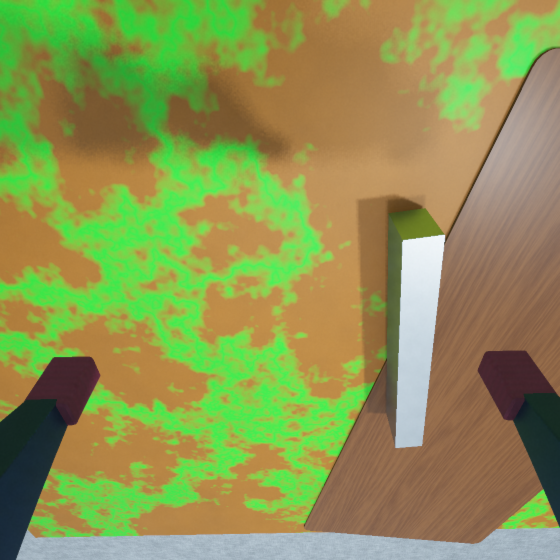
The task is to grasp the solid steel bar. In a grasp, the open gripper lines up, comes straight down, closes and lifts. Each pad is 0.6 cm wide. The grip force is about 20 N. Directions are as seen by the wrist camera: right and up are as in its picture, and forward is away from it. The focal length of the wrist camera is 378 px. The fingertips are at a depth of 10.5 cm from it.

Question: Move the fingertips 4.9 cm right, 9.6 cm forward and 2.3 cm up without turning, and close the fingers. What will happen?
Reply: It swings in the fingers, since they grip too far from its center of mass.

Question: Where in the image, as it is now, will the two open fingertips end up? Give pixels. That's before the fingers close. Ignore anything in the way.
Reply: (276, 282) and (477, 279)

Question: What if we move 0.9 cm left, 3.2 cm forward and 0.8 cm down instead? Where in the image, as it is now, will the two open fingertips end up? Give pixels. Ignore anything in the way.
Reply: (115, 367) and (409, 363)

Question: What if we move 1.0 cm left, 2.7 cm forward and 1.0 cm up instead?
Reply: (106, 321) and (409, 316)

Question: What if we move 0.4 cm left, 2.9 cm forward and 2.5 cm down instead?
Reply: (125, 418) and (424, 415)

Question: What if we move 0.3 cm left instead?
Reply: (85, 366) and (468, 360)

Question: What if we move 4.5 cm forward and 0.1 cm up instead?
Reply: (151, 337) and (419, 333)

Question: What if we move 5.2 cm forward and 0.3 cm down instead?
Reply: (157, 345) and (413, 341)

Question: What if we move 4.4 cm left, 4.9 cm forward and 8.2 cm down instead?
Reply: (47, 540) and (307, 538)
